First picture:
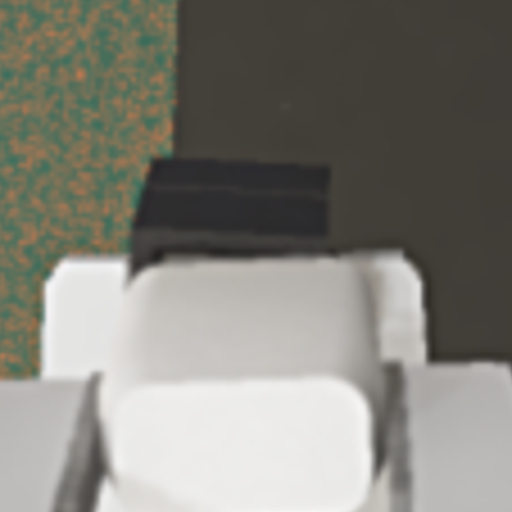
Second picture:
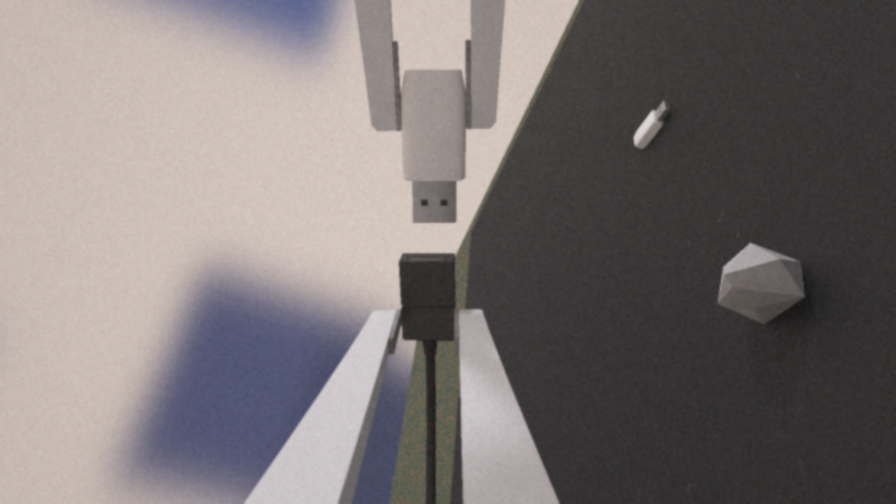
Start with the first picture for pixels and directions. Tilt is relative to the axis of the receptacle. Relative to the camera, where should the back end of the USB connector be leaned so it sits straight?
Away from the camera
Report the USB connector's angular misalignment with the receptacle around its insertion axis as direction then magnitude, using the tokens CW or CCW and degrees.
CCW 5
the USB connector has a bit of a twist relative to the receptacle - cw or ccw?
ccw
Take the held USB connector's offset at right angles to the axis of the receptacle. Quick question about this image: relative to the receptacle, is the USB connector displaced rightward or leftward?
It's displaced rightward.
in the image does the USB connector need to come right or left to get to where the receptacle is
left
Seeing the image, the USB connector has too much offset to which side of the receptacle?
The right
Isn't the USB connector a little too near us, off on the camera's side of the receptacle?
Yes
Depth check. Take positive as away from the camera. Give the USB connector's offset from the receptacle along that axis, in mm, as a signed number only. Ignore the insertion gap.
-2.6
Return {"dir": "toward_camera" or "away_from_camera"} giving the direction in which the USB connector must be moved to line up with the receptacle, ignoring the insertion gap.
{"dir": "away_from_camera"}
